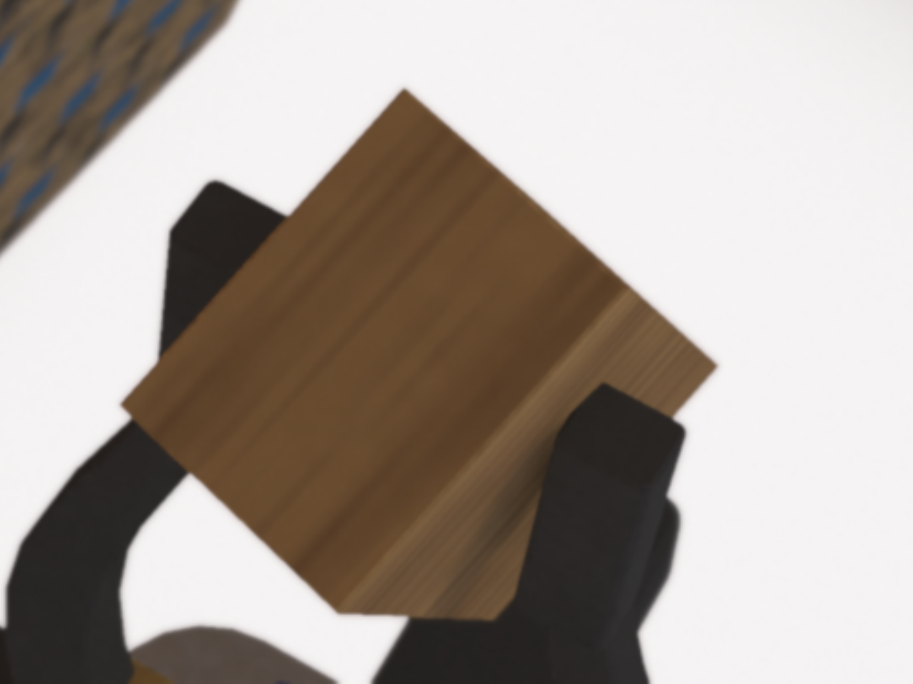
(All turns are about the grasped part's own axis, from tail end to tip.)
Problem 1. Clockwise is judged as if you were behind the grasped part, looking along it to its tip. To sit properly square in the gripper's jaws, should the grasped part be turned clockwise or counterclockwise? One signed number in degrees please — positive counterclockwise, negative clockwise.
-14

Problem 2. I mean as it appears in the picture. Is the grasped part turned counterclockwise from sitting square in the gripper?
no

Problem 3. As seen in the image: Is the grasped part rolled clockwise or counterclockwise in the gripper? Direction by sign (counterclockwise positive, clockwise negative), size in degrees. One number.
-14
